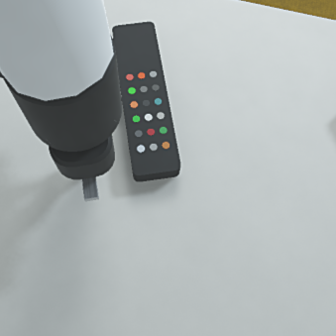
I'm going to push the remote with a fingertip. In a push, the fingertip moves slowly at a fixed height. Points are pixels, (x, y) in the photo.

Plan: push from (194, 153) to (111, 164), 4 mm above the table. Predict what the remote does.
It slides, and turns clockwise by about 40° (seen from above).
